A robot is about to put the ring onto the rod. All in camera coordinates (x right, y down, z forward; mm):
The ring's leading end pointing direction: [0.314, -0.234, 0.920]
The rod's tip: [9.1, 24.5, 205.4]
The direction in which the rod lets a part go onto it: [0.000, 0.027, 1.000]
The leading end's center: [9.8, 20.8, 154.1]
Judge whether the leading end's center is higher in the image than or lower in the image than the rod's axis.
higher
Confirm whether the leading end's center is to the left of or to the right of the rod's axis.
right
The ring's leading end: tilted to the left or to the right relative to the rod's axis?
right
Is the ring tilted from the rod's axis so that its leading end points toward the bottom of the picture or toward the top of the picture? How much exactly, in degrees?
up, 15 degrees
